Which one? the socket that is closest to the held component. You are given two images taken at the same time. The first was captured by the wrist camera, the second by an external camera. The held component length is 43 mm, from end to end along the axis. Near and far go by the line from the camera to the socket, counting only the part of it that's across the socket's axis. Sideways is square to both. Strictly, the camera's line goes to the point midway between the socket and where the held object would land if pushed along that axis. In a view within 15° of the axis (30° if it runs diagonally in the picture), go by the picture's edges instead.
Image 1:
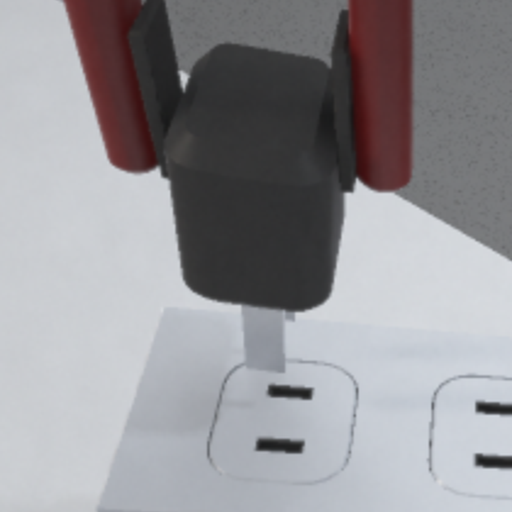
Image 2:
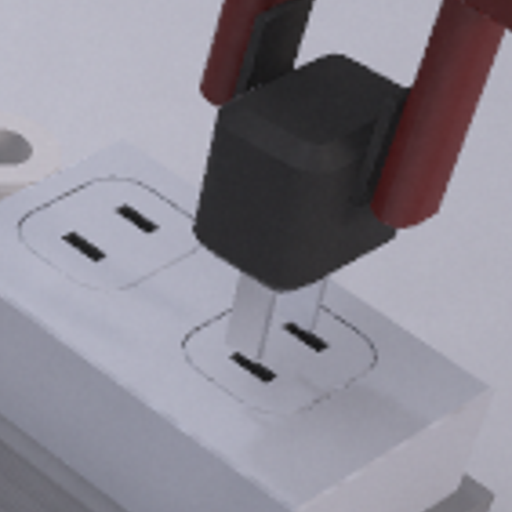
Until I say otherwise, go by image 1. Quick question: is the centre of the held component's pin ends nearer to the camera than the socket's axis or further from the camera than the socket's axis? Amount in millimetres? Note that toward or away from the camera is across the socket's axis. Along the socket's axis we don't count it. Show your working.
Image 1: bottom at (272, 343), socket at (285, 418)
Image 2: bottom at (269, 338), socket at (279, 351)
Let g be the gap along the axis, d the offset away from image 1's camera, and s the offset to the right in image 1
s ≈ -0.7 mm
In image 1 it looks 12.7 mm out along the axis: 0.7 g + 0.72 d = 12.7
In image 2 it looks 1.5 mm out along the axis: 0.79 g - 0.59 d + 0.19 s = 1.5
Solving: g = 8.8 mm, d = 9.1 mm
Answer: 9.1 mm further

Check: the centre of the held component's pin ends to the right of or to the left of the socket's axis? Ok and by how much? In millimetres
0.7 mm left

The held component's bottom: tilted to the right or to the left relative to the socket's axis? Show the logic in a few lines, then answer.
Bottom at (272, 343)
30 mm back along its center line: (265, 185)
If it were straight, that would be at (252, 181)
The difference has a component of 12.4 px to the right
At about 7.21 px/mm, that's 12.4 / 7.21 = 1.7 mm
Its tail end leans asin(1.7 / 30) = 3° that way, so its bottom points to the left
Answer: left

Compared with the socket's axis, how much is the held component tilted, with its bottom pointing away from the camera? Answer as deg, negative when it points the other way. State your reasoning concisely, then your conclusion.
If it were straight, the held component would be seen about 49° from end-on
It's seen about 47° from end-on
Its tail end leans 49 - 47 = 2° nearer to the camera, so its bottom points further from the camera
Answer: 2
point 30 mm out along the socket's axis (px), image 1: (268, 273)
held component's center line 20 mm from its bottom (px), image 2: (295, 231)
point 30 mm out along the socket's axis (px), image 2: (325, 200)
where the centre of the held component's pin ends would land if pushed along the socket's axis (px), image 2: (256, 381)
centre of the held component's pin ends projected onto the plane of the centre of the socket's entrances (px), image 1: (276, 381)

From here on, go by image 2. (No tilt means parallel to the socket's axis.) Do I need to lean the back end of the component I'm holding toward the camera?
Yes.

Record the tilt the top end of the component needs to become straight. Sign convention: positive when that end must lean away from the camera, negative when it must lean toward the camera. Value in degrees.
-3°

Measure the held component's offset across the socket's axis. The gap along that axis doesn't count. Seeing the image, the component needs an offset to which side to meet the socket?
The right

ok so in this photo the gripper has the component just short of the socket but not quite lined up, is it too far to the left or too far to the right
too far to the left
